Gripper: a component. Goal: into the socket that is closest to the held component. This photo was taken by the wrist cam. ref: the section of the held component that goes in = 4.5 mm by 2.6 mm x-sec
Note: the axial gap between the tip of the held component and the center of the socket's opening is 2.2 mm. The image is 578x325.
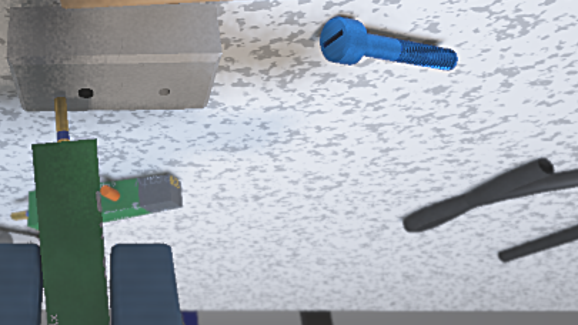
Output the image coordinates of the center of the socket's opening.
(85, 93)

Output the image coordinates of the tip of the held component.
(60, 101)

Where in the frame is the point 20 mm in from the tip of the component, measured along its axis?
(67, 198)

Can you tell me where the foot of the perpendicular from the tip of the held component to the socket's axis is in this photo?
(85, 102)

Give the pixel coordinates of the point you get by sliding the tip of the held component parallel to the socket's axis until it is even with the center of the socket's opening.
(60, 91)

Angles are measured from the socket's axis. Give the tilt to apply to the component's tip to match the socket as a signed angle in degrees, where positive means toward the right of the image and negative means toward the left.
+5.5°

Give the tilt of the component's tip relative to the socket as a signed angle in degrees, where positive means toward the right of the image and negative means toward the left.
-5.5°

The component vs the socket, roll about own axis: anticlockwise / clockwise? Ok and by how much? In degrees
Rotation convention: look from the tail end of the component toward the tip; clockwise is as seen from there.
Can't tell exactly from this view: somewhere between 11.0° clockwise and 19.0° anticlockwise. I'd look again from closer, or from another side.

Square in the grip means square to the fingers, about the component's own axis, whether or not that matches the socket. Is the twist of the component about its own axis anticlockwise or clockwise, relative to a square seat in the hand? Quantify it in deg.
Can't tell exactly from this view: somewhere between 26.0° clockwise and 4.0° anticlockwise. A closer look or another angle would help.

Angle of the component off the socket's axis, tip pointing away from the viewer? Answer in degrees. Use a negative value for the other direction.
1.1

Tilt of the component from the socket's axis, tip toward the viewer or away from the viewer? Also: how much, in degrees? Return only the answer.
1.1° away

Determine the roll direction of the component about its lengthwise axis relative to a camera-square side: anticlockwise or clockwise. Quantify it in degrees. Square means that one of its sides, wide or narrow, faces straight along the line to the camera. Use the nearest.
Unclear from this view: probably between 26.0° clockwise and 5.0° anticlockwise. I'd look again from closer, or from another side.

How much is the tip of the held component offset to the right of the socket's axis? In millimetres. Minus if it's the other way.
-5.3

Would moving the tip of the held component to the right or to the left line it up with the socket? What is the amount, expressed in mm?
5.3 mm right

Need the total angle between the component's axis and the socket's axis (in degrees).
5.6
